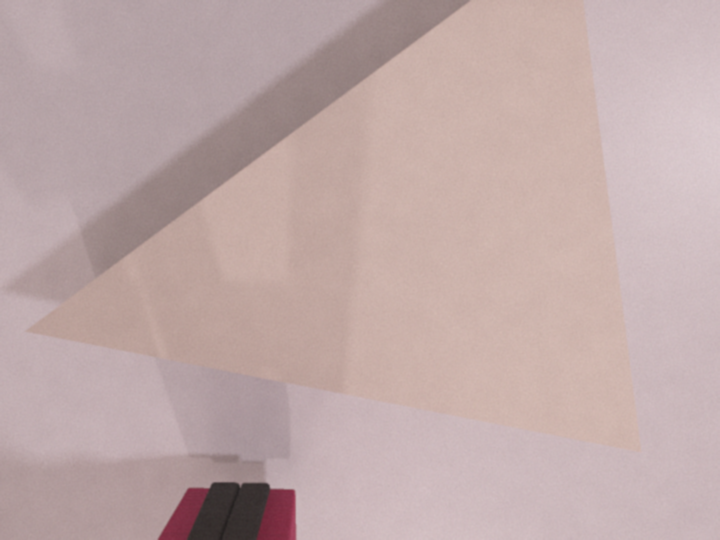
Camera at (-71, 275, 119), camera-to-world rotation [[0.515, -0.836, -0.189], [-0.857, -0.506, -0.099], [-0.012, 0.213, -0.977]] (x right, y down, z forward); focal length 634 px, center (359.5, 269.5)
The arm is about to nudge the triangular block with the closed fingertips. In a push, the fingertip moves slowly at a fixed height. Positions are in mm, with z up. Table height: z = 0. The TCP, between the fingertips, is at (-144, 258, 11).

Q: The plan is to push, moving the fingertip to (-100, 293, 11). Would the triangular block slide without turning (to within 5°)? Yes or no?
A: No
